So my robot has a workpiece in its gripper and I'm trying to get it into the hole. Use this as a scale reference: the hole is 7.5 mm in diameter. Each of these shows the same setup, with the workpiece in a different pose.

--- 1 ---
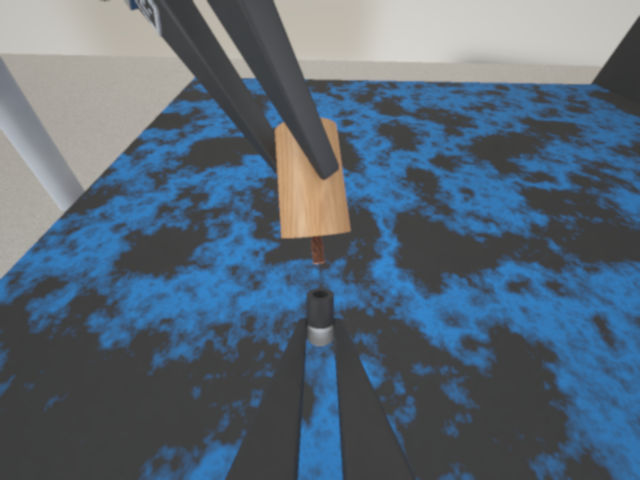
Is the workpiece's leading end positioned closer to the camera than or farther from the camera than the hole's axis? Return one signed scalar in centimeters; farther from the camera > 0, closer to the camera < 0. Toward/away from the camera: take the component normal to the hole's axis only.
+0.1
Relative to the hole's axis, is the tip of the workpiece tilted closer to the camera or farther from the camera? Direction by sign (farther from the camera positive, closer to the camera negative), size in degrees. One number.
-11
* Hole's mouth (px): [320, 294]

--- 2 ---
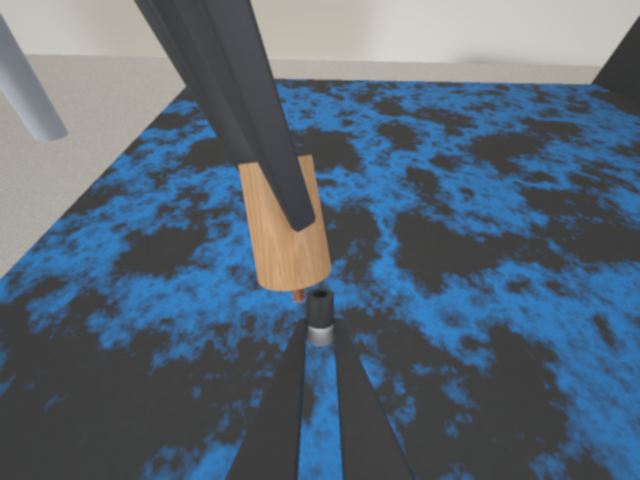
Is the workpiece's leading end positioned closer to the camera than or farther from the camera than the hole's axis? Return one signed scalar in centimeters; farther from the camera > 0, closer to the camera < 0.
-0.5
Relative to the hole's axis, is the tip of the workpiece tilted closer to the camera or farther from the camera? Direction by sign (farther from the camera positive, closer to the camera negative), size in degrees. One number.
+3
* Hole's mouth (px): [320, 294]

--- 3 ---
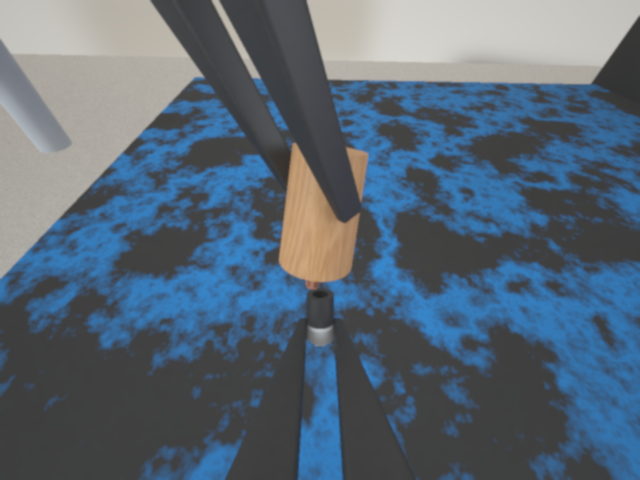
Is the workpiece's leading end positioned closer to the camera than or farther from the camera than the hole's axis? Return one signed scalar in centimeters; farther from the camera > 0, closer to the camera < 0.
-0.2
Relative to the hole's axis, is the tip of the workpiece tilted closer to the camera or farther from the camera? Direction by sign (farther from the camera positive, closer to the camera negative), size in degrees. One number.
+10
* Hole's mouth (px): [320, 294]

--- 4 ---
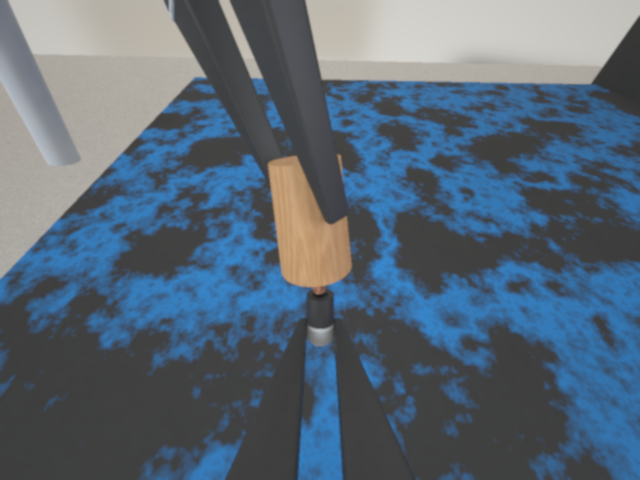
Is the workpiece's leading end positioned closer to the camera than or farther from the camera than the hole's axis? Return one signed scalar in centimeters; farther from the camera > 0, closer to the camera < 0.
+0.1
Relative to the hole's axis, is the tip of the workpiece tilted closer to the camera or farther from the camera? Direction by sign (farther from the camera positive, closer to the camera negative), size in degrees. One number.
+10
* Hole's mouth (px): [320, 294]

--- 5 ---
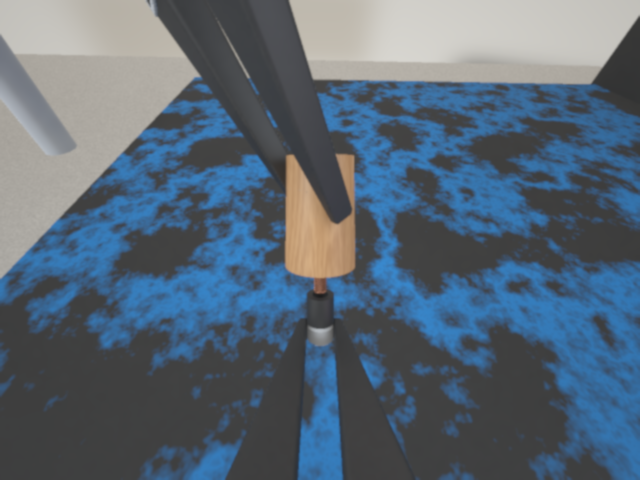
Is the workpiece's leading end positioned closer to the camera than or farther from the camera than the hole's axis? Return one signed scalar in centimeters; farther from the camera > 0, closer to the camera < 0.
0.0
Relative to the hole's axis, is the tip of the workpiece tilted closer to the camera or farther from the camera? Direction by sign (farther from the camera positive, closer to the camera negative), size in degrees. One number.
0
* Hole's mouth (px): [320, 294]

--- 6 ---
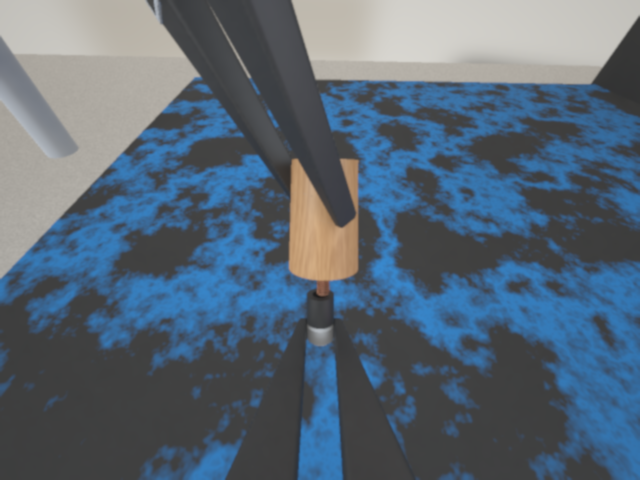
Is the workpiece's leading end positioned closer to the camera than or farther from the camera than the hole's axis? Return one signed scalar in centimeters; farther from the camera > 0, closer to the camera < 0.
+0.1
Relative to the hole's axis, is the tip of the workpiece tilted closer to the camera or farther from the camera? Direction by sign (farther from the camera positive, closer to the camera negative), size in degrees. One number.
0
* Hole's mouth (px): [320, 294]
